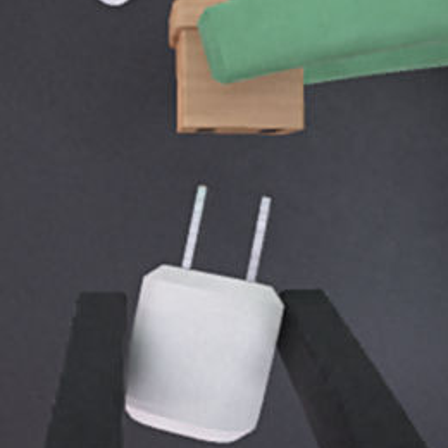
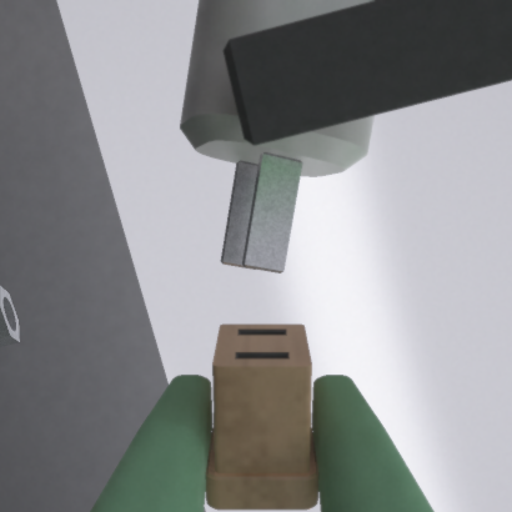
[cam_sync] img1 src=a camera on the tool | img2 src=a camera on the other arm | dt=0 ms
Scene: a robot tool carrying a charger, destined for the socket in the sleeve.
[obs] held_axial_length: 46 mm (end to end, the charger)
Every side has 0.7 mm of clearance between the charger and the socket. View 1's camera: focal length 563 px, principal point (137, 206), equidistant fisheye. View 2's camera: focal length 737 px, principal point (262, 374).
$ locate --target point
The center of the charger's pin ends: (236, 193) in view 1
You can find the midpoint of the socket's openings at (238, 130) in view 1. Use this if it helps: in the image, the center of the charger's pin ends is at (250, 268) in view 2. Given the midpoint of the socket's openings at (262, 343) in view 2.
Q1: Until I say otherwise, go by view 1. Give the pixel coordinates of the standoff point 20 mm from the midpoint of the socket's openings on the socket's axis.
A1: (237, 232)
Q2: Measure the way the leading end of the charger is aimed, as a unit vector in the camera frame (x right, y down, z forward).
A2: [0.21, -0.97, 0.12]
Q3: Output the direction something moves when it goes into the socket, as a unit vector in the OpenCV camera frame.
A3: [0.00, -1.00, -0.05]
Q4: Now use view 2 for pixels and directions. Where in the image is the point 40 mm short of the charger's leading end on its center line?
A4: (294, 6)
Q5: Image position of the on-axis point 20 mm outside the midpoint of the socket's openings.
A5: (262, 220)
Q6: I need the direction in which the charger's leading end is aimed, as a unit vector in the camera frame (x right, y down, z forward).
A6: [-0.17, 0.98, 0.13]
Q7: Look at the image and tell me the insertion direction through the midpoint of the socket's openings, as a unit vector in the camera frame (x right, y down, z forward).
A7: [0.00, 0.94, 0.34]
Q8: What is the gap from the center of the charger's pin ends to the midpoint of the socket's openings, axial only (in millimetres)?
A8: 12.4 mm
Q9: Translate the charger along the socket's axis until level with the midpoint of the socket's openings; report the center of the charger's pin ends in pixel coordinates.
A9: (250, 343)
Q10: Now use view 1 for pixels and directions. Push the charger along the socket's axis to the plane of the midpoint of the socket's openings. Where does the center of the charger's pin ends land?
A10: (236, 131)
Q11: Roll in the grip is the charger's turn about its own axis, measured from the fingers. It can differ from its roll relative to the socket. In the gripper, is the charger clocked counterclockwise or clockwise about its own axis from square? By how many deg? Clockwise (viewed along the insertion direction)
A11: counterclockwise, 16°
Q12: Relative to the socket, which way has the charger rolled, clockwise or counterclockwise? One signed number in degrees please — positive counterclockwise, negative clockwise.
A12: 17
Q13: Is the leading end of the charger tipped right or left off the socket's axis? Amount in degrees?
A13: right, 10°
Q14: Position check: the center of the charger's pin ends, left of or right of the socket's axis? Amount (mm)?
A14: left, 0.4 mm
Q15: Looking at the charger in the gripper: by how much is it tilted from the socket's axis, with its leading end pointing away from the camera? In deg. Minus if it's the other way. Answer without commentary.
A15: 12
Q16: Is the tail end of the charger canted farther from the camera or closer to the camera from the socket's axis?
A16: closer
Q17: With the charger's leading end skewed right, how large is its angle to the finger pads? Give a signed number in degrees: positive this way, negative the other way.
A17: 12
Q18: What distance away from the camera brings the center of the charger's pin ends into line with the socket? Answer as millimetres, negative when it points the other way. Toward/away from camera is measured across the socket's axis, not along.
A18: -1.9
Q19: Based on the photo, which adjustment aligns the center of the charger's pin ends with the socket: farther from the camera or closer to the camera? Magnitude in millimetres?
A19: closer, 1.9 mm
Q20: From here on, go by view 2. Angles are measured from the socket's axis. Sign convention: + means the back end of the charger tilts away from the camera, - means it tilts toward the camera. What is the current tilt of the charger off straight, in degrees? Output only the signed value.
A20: +12
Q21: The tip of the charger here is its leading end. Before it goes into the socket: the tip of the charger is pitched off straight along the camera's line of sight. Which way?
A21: Toward the lens
